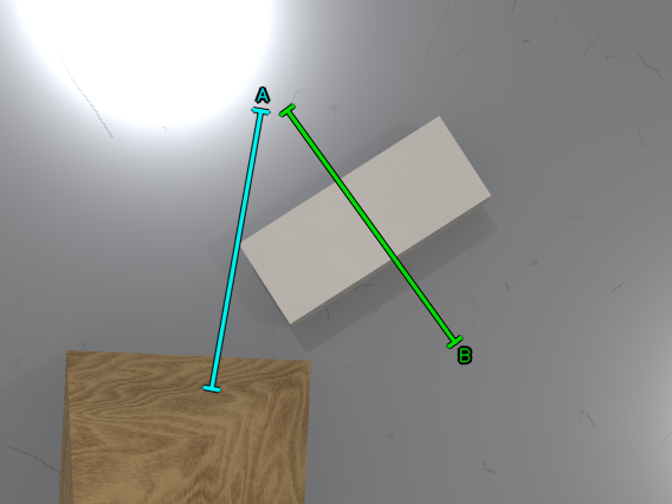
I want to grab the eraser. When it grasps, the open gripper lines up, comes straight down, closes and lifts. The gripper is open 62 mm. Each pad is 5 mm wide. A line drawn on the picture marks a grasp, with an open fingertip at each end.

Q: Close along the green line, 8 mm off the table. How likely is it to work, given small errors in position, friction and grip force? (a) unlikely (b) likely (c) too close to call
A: b
